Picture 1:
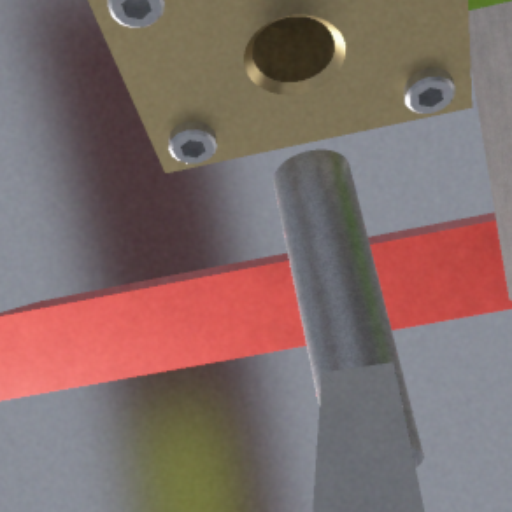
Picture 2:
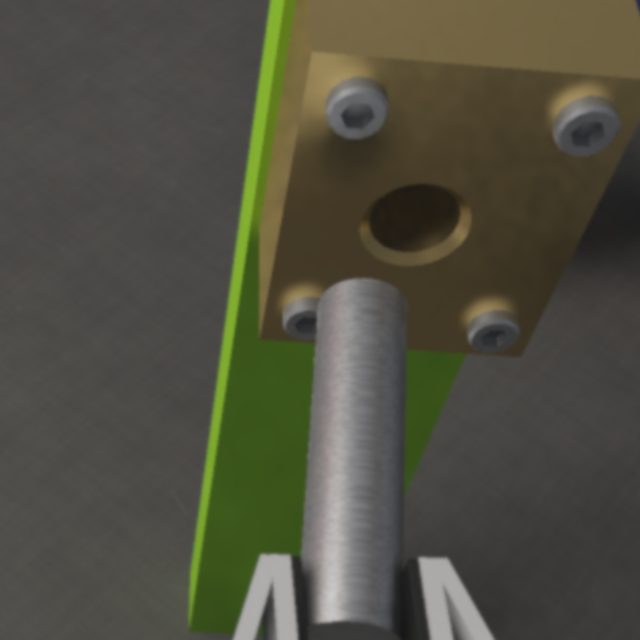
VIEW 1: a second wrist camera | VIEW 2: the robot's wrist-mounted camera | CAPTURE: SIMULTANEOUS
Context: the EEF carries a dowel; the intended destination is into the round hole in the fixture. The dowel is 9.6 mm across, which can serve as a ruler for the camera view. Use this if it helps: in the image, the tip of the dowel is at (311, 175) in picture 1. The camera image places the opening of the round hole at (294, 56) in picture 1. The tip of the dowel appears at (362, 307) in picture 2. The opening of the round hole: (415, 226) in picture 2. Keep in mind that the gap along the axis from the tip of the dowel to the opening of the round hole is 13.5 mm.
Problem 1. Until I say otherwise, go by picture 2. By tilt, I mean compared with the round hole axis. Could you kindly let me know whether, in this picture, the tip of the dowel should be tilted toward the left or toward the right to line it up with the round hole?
The tip should be tilted toward the left.

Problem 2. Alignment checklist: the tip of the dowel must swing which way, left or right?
left

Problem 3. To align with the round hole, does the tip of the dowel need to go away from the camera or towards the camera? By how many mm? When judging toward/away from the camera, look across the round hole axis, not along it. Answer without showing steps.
Away, 2 mm

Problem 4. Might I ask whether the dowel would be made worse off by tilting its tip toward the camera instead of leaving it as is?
Yes

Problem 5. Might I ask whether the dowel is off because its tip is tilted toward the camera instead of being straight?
Yes

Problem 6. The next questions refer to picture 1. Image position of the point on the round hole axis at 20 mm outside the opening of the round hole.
(311, 177)

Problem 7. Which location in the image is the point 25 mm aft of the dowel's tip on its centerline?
(352, 352)

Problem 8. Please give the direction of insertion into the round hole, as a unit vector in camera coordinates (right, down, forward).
[-0.07, -0.85, 0.52]

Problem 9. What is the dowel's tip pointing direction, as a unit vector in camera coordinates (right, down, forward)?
[-0.14, -0.87, 0.47]

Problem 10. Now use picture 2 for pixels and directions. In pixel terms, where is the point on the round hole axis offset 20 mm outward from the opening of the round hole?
(429, 361)

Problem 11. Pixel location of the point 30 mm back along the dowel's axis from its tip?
(351, 556)

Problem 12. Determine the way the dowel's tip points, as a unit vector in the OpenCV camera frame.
[0.10, -0.88, 0.47]

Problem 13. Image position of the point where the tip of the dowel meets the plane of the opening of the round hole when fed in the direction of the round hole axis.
(356, 218)

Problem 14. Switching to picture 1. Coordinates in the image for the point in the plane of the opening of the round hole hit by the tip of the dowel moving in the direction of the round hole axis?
(300, 97)
